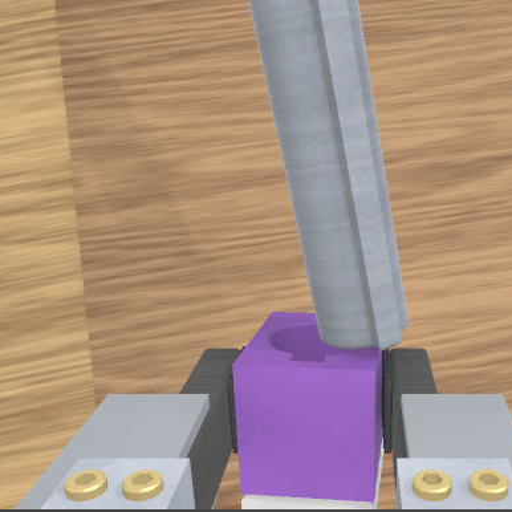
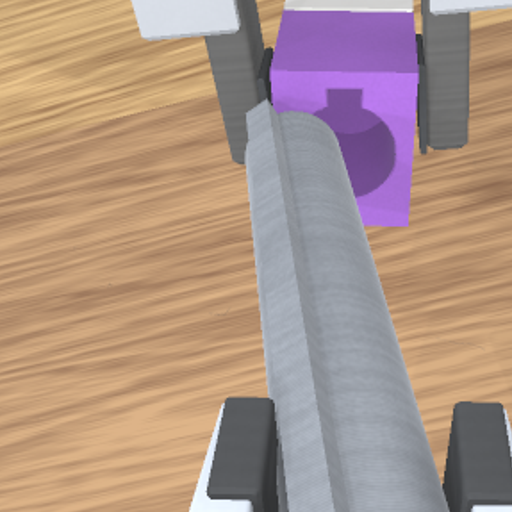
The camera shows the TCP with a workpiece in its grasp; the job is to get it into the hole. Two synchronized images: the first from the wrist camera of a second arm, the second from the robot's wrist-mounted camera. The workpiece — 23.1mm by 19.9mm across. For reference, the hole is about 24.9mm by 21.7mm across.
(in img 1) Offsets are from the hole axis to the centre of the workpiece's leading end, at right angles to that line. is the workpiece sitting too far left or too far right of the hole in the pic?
too far right

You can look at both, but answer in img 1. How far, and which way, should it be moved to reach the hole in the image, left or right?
10.6 mm left

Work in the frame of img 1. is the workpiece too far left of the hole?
no

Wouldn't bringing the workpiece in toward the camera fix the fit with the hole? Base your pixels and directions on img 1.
No

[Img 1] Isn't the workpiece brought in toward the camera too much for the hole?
Yes

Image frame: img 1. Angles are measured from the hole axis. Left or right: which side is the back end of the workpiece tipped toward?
Left

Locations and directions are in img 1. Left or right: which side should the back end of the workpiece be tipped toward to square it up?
Right

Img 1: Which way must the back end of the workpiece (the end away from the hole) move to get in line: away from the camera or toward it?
Away from the camera

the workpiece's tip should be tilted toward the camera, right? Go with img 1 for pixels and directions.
yes

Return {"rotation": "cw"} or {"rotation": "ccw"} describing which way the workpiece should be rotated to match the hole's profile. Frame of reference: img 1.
{"rotation": "cw"}

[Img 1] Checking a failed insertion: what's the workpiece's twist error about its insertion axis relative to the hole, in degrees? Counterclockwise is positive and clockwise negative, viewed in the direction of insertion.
30°
